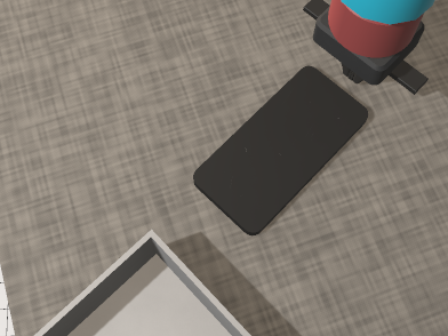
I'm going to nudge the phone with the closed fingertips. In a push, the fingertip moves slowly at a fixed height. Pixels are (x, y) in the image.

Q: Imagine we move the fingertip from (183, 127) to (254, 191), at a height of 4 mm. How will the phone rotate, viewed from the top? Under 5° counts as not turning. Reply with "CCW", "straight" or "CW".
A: CCW
